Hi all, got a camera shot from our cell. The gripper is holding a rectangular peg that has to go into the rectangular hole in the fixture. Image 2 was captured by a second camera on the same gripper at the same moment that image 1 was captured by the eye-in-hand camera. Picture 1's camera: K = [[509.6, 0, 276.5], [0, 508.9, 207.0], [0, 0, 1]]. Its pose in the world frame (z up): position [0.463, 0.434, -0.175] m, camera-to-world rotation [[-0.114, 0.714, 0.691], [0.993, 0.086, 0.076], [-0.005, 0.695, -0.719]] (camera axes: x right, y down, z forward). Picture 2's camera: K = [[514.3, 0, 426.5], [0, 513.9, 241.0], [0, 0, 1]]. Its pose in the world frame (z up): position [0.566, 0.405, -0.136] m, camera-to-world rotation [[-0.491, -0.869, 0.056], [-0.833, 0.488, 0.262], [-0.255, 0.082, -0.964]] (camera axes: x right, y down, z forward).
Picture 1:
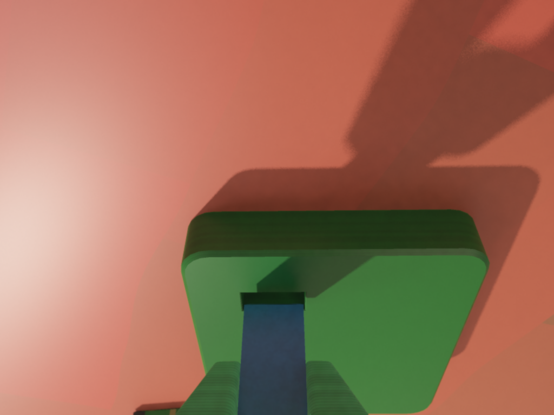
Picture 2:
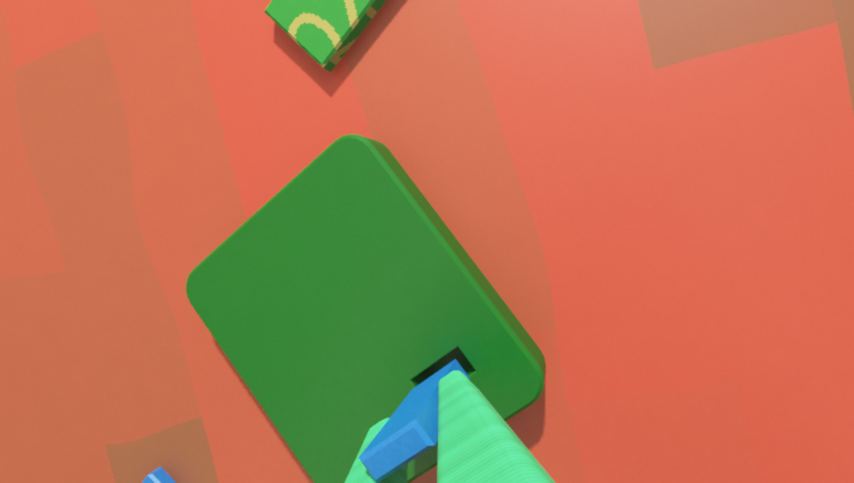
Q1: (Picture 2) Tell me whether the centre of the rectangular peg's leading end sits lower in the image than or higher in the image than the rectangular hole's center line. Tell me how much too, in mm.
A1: Lower, 0.6 mm
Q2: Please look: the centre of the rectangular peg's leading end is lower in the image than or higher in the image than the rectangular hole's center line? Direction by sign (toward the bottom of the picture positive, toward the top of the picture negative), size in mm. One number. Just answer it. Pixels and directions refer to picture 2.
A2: +0.6
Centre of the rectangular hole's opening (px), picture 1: (273, 301)
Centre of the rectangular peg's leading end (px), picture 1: (274, 308)
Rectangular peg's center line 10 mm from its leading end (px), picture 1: (273, 355)
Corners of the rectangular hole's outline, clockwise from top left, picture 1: (240, 292), (305, 292), (305, 310), (242, 310)
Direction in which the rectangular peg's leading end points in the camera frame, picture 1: [0.01, -0.69, 0.72]
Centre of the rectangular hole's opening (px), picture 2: (442, 375)
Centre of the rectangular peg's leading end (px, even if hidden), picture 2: (441, 382)
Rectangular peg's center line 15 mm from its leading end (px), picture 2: (421, 413)
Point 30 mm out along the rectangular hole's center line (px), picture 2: (396, 444)
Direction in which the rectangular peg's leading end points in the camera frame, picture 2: [0.25, -0.08, 0.96]
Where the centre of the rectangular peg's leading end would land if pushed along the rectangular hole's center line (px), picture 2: (443, 379)
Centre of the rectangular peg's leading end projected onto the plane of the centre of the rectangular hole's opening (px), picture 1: (274, 299)
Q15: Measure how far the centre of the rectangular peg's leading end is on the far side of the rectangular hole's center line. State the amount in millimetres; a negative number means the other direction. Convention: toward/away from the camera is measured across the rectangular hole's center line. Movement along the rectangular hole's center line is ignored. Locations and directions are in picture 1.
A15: -0.6
